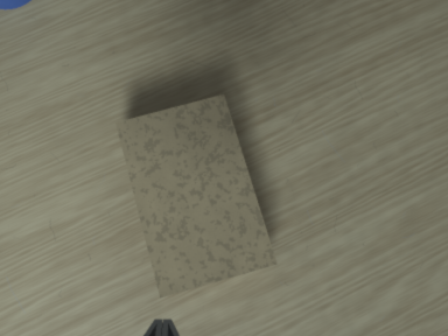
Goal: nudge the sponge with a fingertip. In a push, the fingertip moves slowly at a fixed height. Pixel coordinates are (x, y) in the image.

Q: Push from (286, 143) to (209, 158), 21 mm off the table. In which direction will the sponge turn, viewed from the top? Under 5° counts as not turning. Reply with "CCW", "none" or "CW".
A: CCW
